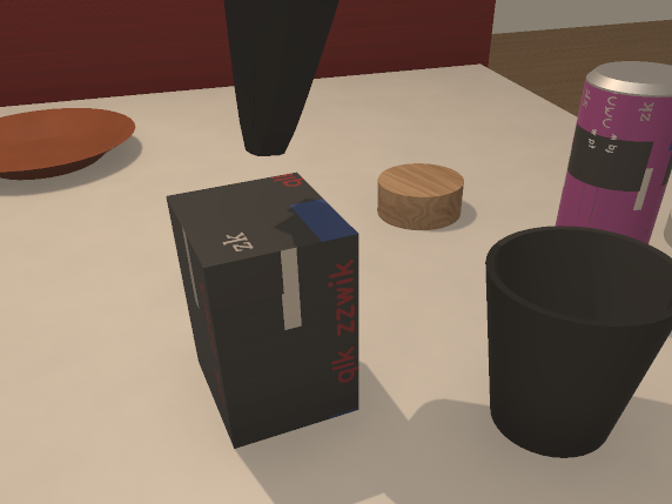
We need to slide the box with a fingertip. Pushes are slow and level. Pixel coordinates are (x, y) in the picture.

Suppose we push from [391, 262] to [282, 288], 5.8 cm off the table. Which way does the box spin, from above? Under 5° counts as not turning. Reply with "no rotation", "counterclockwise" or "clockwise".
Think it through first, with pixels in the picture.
In the picture, it goes mostly left.
The center of mass is at [266, 307]. Projected to the push's height, it's at [264, 292].
The push's line passes through the center of mass.
Pushing left, through the center of mass, slides it with almost no turn.
Answer: no rotation
